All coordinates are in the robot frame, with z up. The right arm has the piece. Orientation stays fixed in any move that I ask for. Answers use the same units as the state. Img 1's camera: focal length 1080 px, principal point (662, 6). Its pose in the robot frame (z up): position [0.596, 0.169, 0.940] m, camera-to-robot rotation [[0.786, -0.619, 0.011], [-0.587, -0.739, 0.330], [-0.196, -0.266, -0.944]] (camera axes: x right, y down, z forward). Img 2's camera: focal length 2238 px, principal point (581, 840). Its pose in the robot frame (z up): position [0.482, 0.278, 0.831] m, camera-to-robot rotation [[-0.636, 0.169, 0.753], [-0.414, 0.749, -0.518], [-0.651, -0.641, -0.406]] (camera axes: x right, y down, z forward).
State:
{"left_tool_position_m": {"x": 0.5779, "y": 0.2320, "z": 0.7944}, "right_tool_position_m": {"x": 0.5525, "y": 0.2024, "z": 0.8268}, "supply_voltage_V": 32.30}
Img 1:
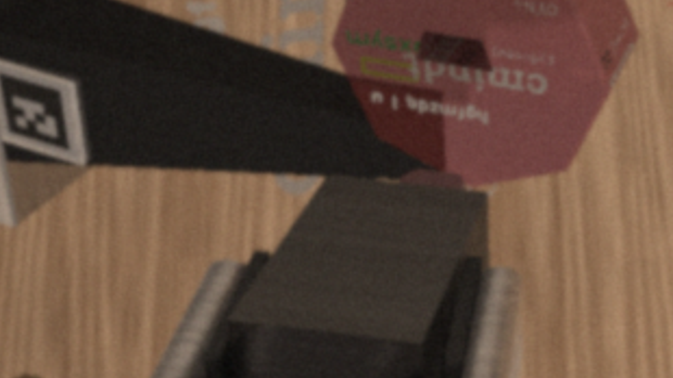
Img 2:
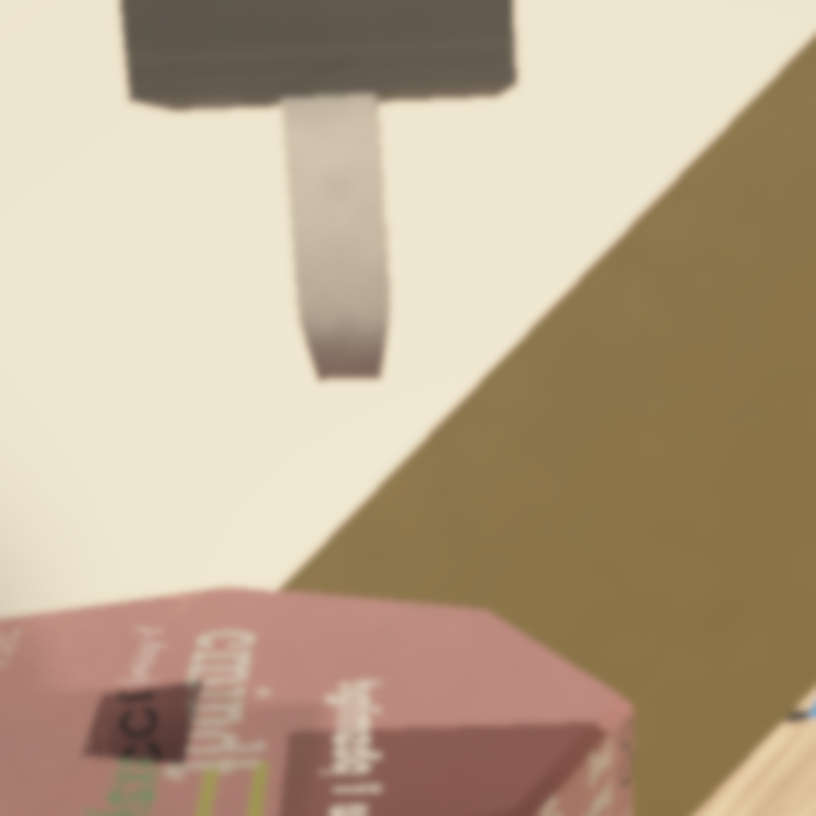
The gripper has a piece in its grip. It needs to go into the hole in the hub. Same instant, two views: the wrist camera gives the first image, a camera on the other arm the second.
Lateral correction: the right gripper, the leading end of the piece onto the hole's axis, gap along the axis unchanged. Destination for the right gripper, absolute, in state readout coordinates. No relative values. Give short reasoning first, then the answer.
Now at {"x": 0.5525, "y": 0.2024, "z": 0.8268}
Move by {"x": 0.0033, "y": 0.0077, "z": 0.0069}
x: 0.5525 + 0.0033 = 0.5558
y: 0.2024 + 0.0077 = 0.2101
z: 0.8268 + 0.0069 = 0.8337
Final answer: {"x": 0.5558, "y": 0.2101, "z": 0.8337}
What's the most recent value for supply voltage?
32.30 V
